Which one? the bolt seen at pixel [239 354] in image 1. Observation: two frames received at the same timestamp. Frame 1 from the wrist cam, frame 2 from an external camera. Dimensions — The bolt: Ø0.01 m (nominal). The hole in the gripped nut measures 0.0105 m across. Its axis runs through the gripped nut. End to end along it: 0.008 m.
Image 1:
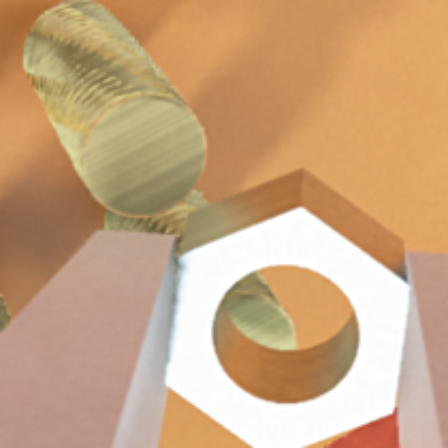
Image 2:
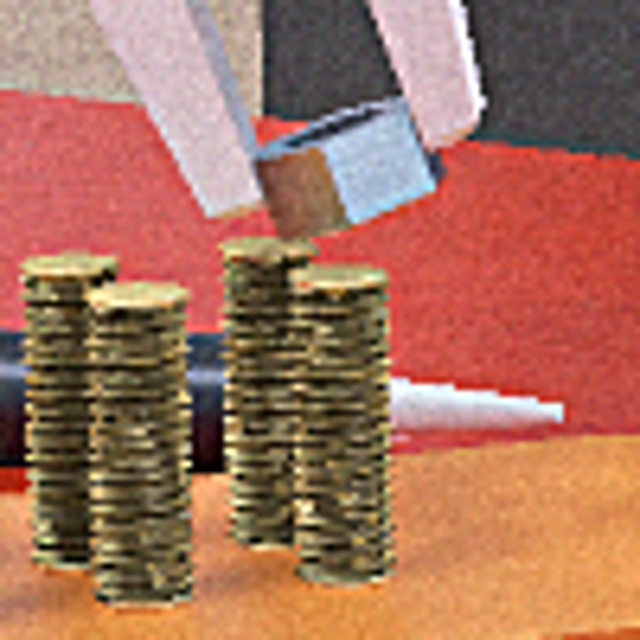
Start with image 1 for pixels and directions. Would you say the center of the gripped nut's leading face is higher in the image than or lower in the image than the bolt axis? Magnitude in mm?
8 mm higher
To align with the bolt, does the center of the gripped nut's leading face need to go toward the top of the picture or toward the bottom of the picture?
Down
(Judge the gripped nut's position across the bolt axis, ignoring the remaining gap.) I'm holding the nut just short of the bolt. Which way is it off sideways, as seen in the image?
Right.
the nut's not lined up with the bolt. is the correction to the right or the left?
to the left
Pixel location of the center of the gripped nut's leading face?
(288, 284)
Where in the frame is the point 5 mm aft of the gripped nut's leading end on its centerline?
(286, 313)
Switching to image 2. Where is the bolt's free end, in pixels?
(339, 273)
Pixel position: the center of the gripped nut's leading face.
(364, 209)
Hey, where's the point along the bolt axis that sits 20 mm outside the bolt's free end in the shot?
(334, 65)
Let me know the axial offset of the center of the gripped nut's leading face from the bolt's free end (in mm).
5
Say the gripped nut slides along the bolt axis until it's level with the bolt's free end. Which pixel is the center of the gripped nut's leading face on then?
(365, 258)
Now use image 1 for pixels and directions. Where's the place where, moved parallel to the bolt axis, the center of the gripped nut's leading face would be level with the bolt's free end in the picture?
(269, 258)
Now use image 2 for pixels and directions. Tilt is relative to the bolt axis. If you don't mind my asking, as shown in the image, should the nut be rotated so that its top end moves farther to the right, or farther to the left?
Its top end should move 18.9° farther to the right.
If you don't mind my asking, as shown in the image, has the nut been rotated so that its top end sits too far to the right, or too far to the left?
Its top end sits 18.9° too far to the left.
